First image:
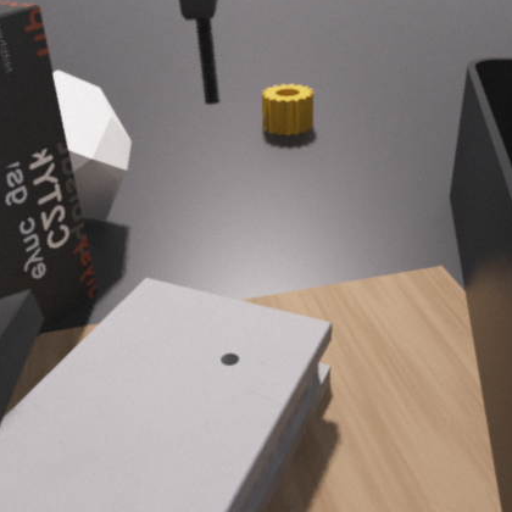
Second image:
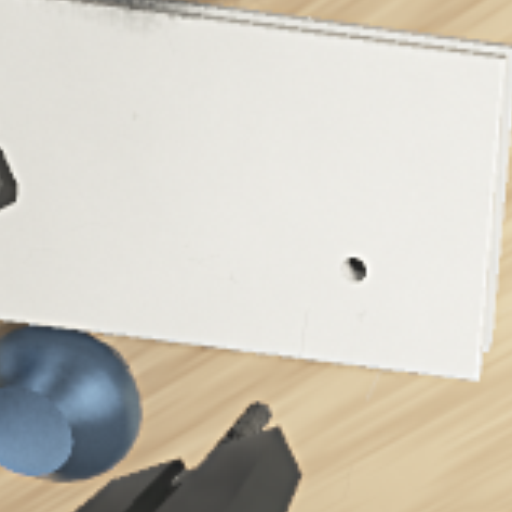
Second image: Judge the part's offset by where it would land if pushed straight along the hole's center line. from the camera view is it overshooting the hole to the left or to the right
to the right
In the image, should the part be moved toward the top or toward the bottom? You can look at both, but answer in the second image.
Bottom
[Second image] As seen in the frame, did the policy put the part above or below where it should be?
Above
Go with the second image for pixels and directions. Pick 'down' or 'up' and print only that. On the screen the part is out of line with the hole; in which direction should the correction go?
down
